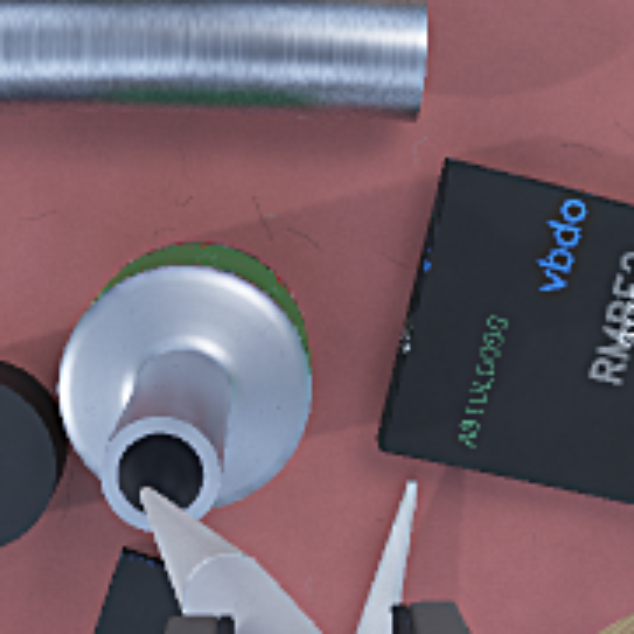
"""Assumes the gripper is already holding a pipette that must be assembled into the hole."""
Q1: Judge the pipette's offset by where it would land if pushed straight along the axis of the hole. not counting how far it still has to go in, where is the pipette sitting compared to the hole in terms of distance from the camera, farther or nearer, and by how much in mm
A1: farther, 1.0 mm
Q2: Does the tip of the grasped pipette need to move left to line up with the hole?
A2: no
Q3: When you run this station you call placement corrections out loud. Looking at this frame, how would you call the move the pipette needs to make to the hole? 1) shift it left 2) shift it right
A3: 2
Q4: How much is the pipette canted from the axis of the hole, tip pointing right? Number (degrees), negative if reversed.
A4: -15
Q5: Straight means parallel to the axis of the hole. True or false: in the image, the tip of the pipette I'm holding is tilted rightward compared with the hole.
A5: False
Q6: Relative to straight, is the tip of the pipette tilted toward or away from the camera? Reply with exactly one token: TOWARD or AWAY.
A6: AWAY
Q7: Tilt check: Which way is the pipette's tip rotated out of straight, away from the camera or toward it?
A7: The tip is rotated 8° away from the camera.
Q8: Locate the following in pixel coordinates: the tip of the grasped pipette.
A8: [146, 493]
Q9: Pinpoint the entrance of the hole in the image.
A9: [160, 475]
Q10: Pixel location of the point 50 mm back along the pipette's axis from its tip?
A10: [226, 596]
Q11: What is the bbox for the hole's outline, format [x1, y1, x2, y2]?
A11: [116, 433, 203, 516]
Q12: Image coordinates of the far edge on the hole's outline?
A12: [148, 514]
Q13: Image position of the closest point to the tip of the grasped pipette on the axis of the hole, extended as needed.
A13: [156, 490]
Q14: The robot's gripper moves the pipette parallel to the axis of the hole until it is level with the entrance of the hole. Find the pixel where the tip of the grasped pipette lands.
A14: [151, 478]
